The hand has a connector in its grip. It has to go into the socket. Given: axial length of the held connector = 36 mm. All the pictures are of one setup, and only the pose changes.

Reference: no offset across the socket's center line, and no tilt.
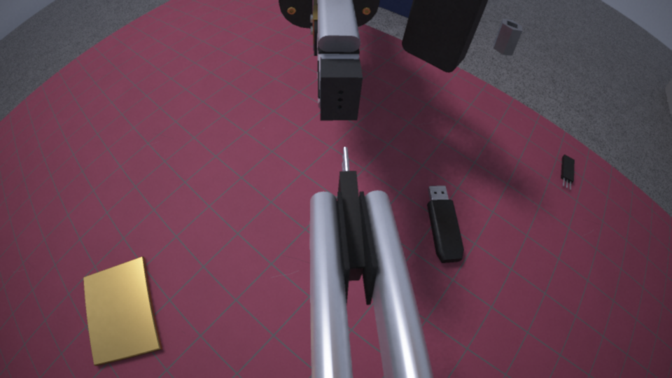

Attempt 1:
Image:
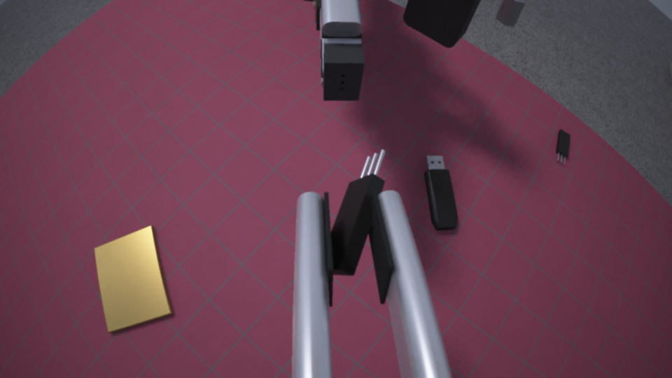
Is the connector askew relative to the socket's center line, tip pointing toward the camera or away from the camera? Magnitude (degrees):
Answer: 3 degrees away
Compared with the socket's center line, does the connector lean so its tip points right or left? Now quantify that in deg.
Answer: 22 degrees right

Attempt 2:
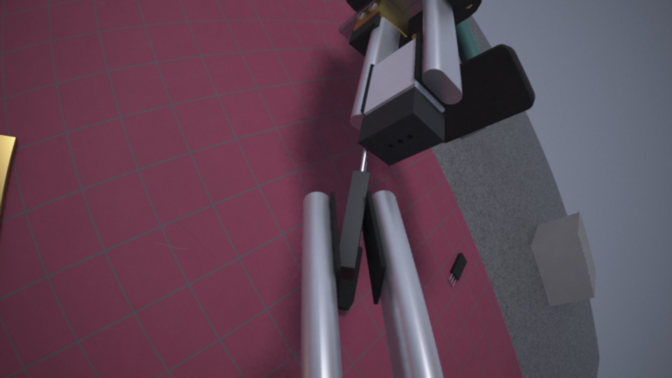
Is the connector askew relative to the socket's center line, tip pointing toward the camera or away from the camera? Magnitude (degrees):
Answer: 1 degree toward
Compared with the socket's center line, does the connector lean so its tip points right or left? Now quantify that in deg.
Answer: 1 degree left

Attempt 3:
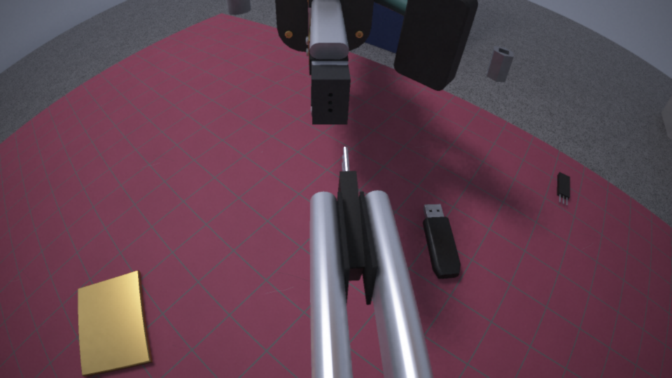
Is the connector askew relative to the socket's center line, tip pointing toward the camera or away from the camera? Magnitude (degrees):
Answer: 7 degrees toward

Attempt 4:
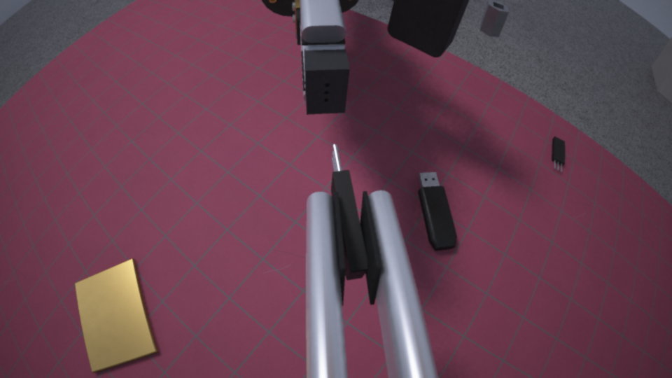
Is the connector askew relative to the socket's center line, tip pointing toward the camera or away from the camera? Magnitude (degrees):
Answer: 4 degrees toward
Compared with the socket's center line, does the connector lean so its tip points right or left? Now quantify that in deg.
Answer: 3 degrees left

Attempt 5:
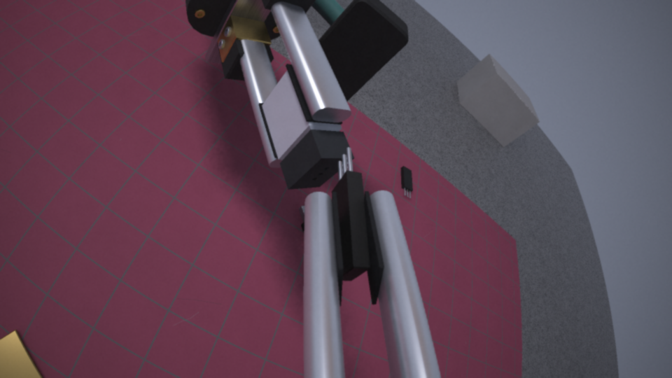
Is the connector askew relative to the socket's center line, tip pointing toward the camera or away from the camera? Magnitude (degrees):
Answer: 15 degrees away
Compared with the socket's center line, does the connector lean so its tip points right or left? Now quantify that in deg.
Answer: 15 degrees right

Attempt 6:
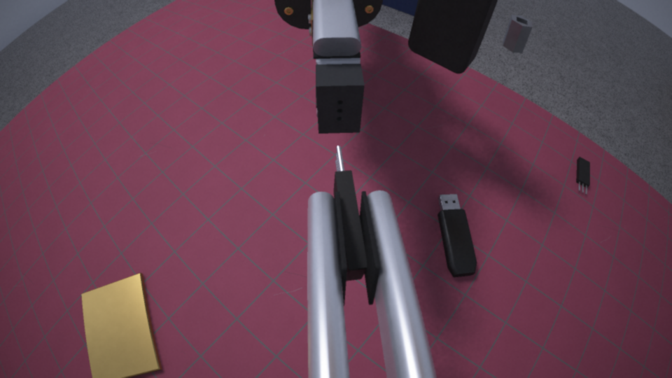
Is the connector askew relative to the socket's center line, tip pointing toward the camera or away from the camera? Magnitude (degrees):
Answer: 3 degrees toward
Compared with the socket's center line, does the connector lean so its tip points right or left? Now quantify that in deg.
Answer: 4 degrees left
